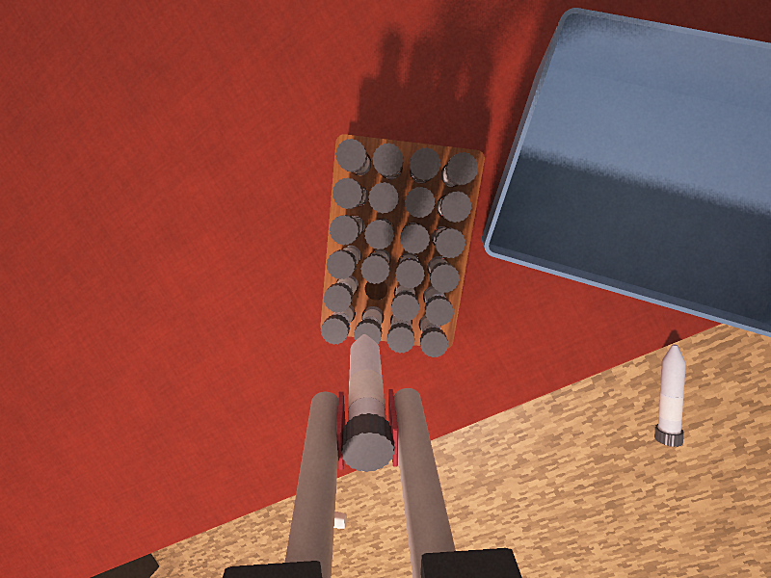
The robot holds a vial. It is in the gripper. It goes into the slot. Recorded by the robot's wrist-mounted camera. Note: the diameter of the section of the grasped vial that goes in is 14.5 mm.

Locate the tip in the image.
[364, 337]

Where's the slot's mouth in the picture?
[376, 289]

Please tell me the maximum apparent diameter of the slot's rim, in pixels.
23 px

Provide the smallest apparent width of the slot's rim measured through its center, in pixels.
22 px

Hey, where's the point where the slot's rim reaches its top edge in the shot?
[376, 278]

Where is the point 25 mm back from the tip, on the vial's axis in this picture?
[365, 364]

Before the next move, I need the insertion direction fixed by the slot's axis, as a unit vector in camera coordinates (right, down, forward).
[0.05, -0.23, 0.97]

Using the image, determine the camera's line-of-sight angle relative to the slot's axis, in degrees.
13 deg

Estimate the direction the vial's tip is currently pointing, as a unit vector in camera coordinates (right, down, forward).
[-0.06, -0.41, 0.91]

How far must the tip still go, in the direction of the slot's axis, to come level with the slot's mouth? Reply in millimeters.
Unclear when looking along the axis: roughly 72 to 102 mm. A side view would help.

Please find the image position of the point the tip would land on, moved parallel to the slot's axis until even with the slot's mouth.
[376, 297]

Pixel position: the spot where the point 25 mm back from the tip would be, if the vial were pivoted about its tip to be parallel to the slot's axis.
[359, 355]

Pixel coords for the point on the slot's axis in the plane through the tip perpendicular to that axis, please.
[363, 325]

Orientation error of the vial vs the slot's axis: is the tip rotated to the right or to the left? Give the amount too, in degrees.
Left, 6 deg

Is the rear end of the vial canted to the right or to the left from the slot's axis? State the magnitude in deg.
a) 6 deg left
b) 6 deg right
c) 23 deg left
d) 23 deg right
b

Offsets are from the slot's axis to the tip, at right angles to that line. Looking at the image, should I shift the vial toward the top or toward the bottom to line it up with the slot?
Shift it toward the top of the image.

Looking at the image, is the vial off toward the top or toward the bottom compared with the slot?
It's off toward the bottom of the image.

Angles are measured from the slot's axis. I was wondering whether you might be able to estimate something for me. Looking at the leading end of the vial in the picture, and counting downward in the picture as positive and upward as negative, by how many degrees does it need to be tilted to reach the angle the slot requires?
+11°

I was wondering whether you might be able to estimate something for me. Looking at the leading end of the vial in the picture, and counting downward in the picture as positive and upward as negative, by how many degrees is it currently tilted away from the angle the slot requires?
-11°
